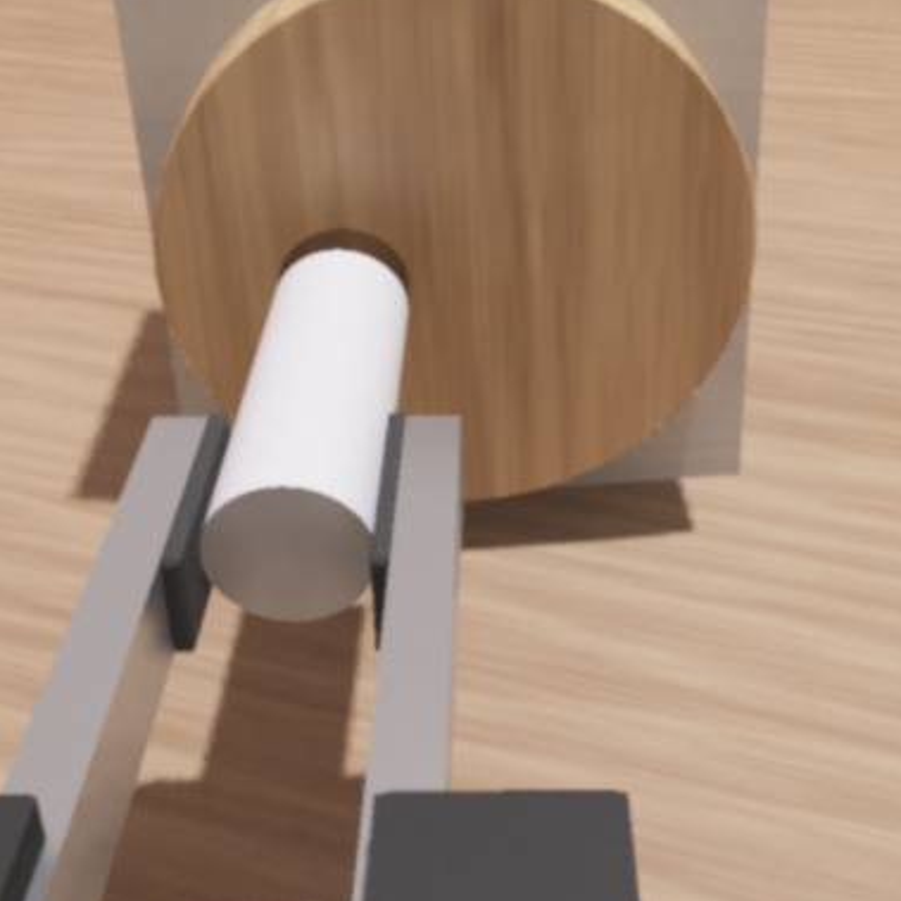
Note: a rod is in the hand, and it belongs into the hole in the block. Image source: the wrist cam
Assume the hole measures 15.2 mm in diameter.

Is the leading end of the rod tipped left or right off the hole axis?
right
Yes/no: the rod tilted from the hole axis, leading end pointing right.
yes
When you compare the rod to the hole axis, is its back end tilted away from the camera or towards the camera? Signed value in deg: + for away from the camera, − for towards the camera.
2
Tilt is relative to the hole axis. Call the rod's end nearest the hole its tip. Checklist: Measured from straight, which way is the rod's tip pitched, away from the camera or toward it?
The tip is pitched 2° toward the camera.
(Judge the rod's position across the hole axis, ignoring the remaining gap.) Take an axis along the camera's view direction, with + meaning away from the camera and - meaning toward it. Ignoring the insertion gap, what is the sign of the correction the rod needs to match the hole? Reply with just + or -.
+
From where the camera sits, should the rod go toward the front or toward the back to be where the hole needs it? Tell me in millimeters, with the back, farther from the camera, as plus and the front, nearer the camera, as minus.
+2.1 mm
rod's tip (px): [341, 309]
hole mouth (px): [344, 286]
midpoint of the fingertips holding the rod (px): [312, 453]
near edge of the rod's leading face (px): [347, 251]
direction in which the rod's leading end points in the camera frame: [-0.01, -0.43, 0.90]
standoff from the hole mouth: 8.4 mm
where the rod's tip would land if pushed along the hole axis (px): [345, 271]
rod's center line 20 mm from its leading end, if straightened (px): [328, 419]
